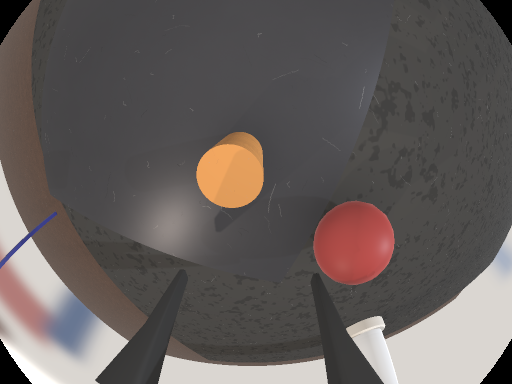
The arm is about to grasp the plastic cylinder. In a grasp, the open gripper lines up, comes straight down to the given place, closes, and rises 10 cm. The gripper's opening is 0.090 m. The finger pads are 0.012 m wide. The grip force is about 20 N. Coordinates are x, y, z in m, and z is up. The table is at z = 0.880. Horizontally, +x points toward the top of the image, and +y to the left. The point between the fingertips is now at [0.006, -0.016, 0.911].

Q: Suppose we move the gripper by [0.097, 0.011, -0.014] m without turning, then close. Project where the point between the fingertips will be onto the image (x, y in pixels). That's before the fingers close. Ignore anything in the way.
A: [223, 126]

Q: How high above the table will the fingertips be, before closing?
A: 0.017 m

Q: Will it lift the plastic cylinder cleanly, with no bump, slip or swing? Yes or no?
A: No
